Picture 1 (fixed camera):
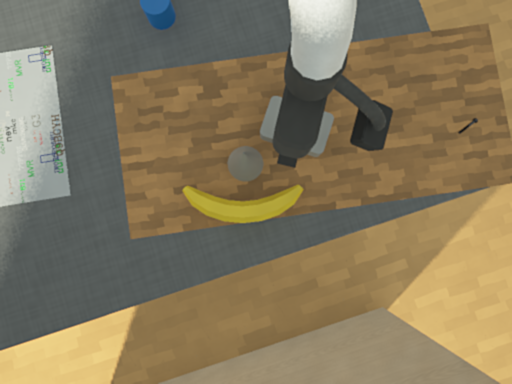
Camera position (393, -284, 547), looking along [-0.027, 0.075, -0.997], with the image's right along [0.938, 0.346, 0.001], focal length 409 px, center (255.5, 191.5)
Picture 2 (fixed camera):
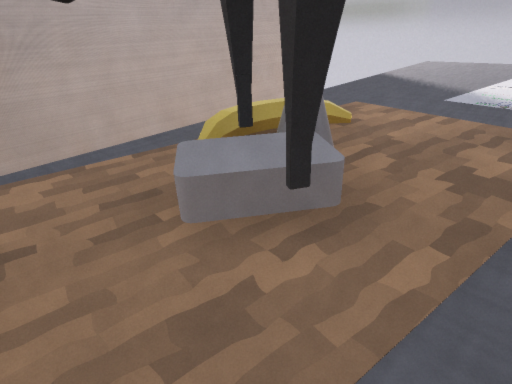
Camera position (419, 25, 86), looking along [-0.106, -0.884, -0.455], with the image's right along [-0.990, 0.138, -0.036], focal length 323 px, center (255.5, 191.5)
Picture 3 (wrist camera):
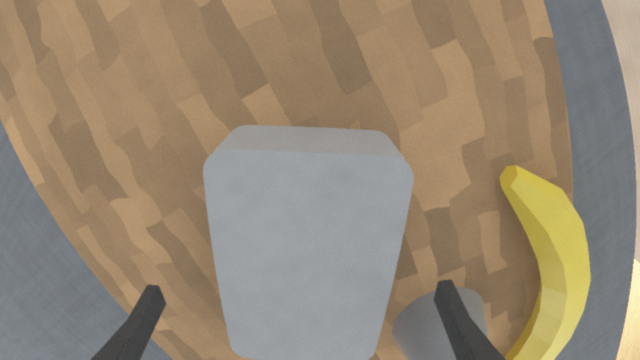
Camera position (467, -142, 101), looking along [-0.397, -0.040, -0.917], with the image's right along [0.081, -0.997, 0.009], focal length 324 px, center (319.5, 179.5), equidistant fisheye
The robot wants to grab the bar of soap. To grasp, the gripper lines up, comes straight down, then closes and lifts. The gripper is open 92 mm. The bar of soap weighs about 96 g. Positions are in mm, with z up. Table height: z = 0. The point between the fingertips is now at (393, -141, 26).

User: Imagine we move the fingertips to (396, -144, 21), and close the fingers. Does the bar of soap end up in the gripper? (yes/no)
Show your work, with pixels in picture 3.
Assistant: Open fingertips: (175, 279) and (441, 273)
Their height above the table: 21 mm
Way in: clear.
The fingers overlap it by 4 mm from their tips.
Width at the pads: 56 mm
Once gripped, the pads press on it about 5° from head-on.
Weight: about 96 g
Center of mass: (305, 260), 3 mm horizontally from the middle of where it's gripped
The pads can hold that.
Answer: yes
